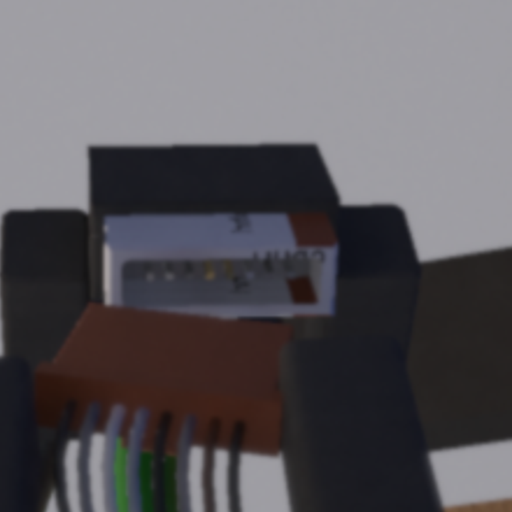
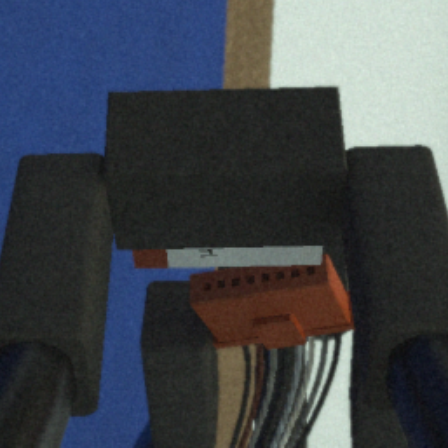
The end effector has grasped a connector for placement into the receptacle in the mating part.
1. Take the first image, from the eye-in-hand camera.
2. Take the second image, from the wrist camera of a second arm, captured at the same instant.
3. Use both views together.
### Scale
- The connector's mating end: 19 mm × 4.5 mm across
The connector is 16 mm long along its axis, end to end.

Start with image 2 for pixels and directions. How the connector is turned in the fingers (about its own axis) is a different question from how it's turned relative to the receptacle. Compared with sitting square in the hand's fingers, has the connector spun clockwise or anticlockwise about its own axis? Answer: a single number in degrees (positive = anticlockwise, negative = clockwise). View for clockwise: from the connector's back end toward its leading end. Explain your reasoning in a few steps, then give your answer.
Across its leading end, its midline runs from (188, 289) to (329, 268)
Square in the fingers, that would run from (188, 283) to (329, 274)
So it's rolled about 5° clockwise
Answer: -5
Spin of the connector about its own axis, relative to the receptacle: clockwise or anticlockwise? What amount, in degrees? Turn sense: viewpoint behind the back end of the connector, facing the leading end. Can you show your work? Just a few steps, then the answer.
Across its leading end, its midline runs from (188, 289) to (329, 268)
Matched to the receptacle, that would run from (188, 288) to (329, 269)
So it's rolled about 1° clockwise
Answer: clockwise, 1°
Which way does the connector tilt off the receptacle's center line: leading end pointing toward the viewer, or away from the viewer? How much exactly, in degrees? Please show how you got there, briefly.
Leading end at (257, 278)
10 mm back along its center line: (275, 306)
If it were straight, that would be at (257, 312)
The difference has a component of 5.0 px away from the viewer
At about 6.74 px/mm, that's 5.0 / 6.74 = 0.7 mm
Its back end leans asin(0.7 / 10) = 4° that way, so its leading end points toward the viewer
Answer: toward, 4°
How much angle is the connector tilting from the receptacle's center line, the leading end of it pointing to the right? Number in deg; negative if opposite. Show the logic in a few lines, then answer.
Leading end at (257, 278)
10 mm back along its center line: (275, 306)
If it were straight, that would be at (257, 312)
The difference has a component of 18.2 px to the right
At about 7.27 px/mm, that's 18.2 / 7.27 = 2.5 mm
Its back end leans asin(2.5 / 10) = 14° that way, so its leading end points to the left
Answer: -14
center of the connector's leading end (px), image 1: (190, 335)
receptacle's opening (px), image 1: (221, 282)
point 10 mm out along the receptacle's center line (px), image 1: (232, 330)
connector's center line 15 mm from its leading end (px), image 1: (157, 408)
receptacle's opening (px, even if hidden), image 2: (227, 238)
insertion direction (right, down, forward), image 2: [-0.03, -0.64, -0.77]
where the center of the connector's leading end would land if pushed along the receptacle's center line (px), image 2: (258, 239)
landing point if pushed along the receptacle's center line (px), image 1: (181, 284)
